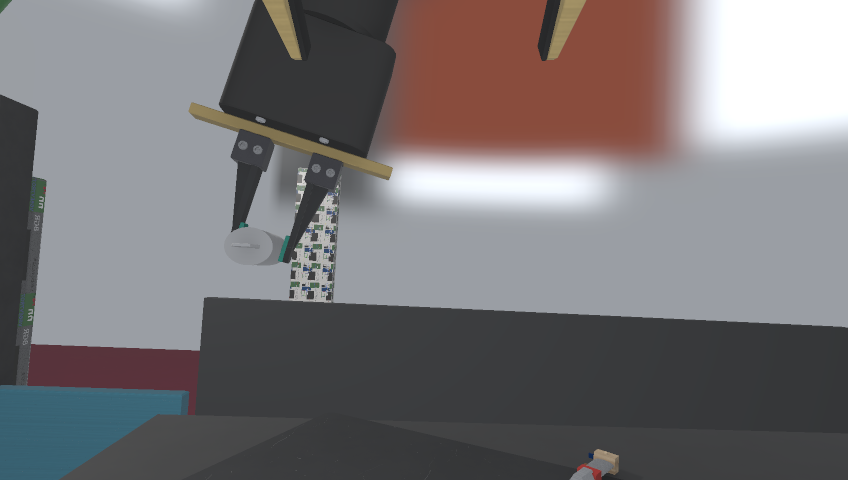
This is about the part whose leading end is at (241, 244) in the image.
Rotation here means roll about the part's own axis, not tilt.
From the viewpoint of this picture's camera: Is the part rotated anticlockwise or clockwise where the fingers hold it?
Anticlockwise
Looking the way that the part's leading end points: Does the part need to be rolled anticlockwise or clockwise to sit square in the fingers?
Anticlockwise
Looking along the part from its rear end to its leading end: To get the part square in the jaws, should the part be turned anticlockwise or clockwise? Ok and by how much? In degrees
13 deg anticlockwise
